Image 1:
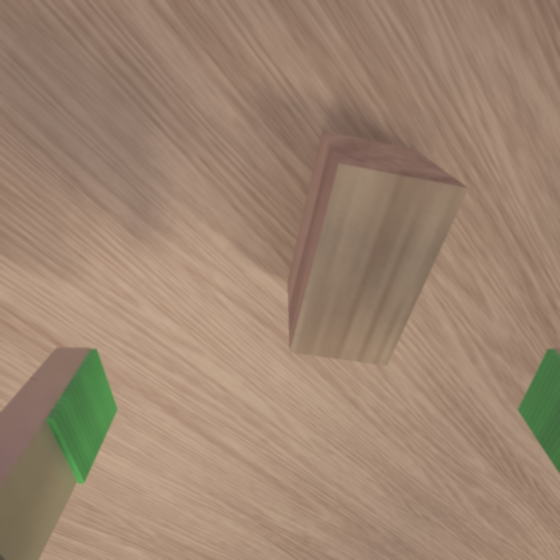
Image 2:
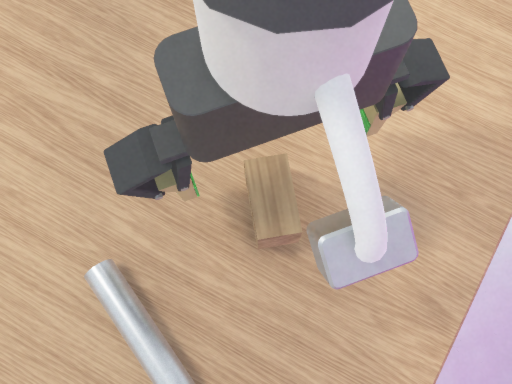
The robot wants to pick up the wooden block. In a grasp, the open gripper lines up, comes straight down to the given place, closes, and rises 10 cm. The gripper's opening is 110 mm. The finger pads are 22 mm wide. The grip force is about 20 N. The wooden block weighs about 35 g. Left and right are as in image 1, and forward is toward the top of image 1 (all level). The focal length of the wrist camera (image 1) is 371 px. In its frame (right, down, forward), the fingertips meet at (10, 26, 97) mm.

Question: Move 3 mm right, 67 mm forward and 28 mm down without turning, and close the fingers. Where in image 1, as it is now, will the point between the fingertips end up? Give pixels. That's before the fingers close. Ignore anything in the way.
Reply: (337, 82)

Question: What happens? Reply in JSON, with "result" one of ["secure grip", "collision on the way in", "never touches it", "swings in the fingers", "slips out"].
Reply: {"result": "never touches it"}
